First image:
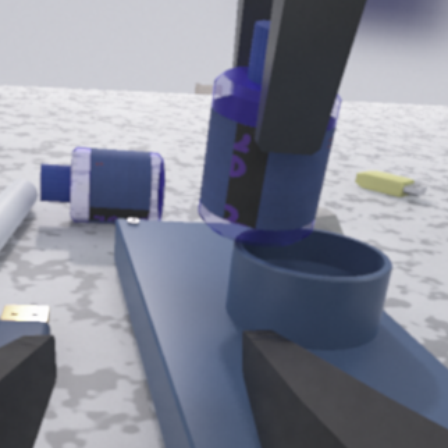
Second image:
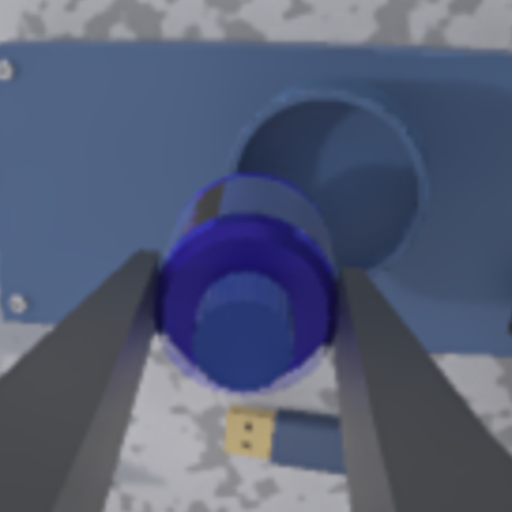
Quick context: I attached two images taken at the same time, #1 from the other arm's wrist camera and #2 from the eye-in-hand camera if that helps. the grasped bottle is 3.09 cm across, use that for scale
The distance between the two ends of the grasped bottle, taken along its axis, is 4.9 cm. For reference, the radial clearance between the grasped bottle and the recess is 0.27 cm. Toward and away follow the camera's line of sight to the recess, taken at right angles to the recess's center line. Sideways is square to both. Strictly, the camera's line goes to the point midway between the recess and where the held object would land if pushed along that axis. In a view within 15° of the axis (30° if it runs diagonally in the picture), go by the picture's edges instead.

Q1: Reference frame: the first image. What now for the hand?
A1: Tilt the grasped bottle's tail end 2.4° left and 8.1° away from the camera, pivoting on its leading end. Shift the grasped bottle 16 mm right and 9 mm towards the camera. Then slide it straight in.
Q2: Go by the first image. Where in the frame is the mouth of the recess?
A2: [312, 250]
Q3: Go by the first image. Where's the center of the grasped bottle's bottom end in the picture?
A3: [254, 223]
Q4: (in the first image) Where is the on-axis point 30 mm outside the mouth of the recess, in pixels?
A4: [333, 129]
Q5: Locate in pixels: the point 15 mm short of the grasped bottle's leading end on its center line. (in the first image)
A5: [264, 170]
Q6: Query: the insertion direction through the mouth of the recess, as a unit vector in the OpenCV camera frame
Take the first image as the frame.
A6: [-0.11, 0.92, 0.38]
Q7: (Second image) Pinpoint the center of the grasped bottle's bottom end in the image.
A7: [251, 246]
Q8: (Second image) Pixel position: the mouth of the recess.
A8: [325, 191]
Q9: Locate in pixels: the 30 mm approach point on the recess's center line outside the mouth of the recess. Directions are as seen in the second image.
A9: [307, 234]
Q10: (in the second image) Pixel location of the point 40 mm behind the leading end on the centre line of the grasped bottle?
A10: [244, 323]
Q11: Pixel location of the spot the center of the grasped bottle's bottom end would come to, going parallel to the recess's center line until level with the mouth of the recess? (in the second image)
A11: [253, 242]
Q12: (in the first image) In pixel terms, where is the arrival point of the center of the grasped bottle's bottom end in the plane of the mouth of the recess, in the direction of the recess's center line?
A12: [253, 230]
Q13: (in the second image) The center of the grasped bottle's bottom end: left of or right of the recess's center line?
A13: left
